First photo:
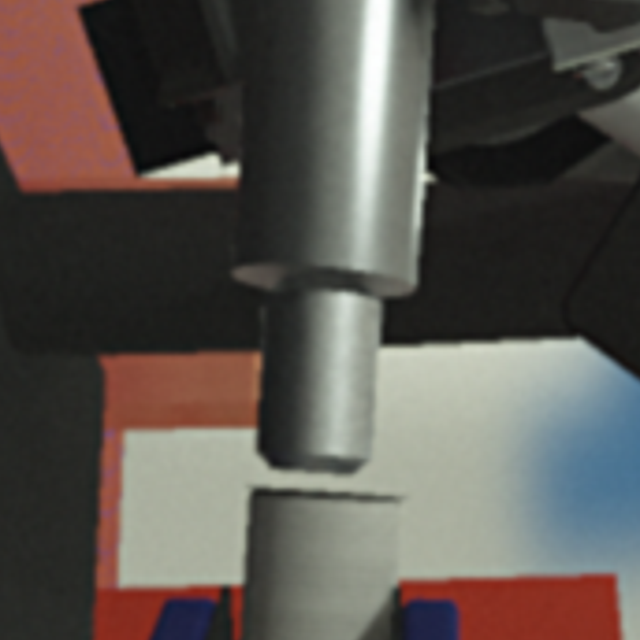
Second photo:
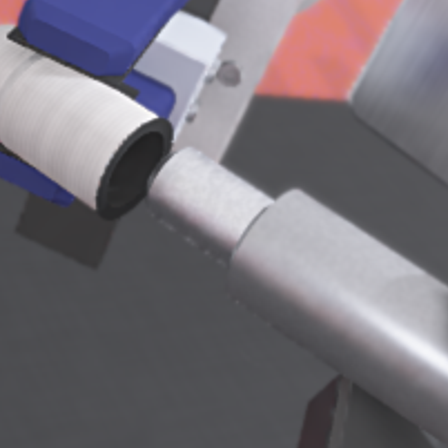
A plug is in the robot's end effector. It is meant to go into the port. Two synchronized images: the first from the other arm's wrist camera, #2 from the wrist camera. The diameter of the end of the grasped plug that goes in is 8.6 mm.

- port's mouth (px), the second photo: [135, 169]
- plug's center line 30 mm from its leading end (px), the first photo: [338, 60]
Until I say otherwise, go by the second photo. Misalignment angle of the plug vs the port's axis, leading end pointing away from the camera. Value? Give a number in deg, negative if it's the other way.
0
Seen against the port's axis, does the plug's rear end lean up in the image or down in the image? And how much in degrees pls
down, 1 deg
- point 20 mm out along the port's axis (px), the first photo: [345, 230]
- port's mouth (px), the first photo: [326, 493]
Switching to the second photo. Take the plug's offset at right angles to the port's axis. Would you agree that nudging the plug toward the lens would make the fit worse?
No
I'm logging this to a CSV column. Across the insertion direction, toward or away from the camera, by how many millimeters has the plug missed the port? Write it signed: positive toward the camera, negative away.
-3.7
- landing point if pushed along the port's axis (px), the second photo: [153, 168]
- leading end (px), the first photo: [312, 472]
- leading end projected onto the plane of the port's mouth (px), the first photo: [311, 492]
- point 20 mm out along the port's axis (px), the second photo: [286, 269]
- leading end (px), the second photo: [163, 175]
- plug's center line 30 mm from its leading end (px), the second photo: [391, 328]
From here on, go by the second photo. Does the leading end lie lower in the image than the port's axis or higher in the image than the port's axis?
higher
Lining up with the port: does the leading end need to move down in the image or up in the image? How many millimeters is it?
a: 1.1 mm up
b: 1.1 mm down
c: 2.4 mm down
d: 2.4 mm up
b
